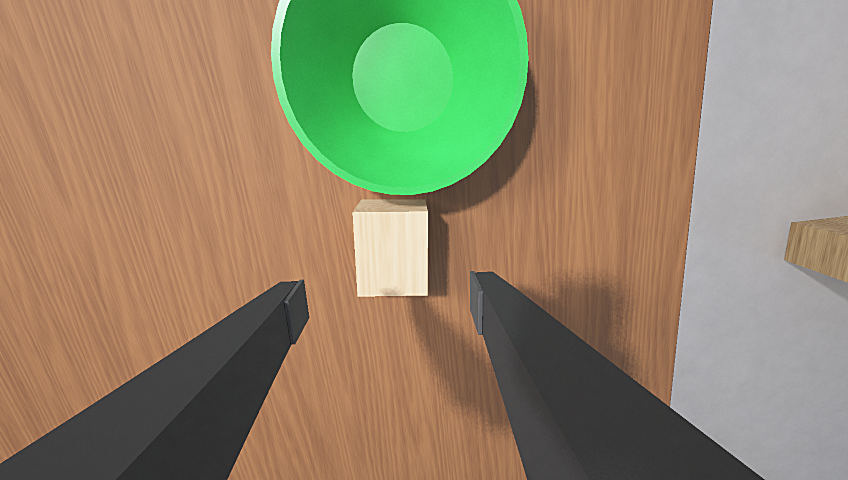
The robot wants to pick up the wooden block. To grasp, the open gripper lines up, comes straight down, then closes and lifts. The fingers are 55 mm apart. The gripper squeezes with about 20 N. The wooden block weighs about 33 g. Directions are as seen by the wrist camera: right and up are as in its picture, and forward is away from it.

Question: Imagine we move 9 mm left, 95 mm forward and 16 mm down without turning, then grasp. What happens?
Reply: The fingers miss it, and close on air.

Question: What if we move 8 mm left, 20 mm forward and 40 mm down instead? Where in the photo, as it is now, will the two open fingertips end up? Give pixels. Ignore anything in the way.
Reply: (303, 392) and (443, 385)

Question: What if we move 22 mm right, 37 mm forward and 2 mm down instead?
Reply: (384, 289) and (509, 283)

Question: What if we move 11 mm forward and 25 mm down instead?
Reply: (316, 361) and (466, 353)

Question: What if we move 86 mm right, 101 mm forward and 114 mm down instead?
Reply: (499, 458) and (588, 453)

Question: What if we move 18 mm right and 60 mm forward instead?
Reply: (381, 279) and (490, 274)

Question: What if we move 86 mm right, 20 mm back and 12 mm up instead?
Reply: (589, 267) and (779, 258)

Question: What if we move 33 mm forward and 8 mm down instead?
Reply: (331, 305) and (460, 299)
